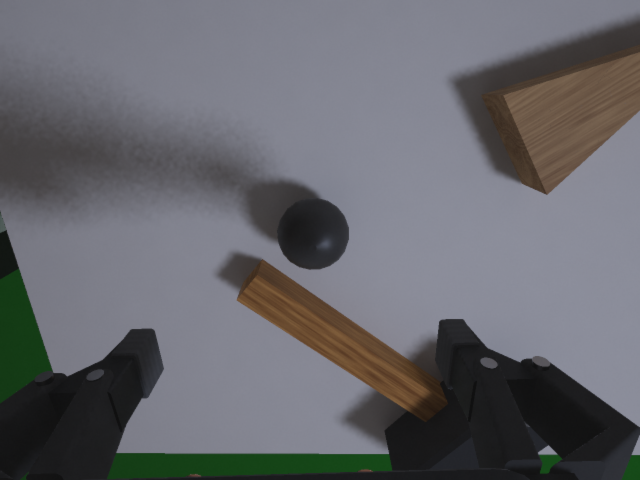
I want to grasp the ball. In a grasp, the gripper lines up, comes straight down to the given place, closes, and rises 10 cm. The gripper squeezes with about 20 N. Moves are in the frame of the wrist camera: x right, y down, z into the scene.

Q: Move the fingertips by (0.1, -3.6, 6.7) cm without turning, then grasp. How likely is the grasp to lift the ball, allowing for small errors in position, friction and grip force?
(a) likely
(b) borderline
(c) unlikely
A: b

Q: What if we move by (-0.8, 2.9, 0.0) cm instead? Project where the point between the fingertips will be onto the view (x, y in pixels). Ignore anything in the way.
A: (275, 425)

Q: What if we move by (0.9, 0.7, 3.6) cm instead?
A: (322, 336)

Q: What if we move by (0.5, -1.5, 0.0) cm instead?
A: (311, 303)

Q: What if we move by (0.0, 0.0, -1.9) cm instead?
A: (294, 362)
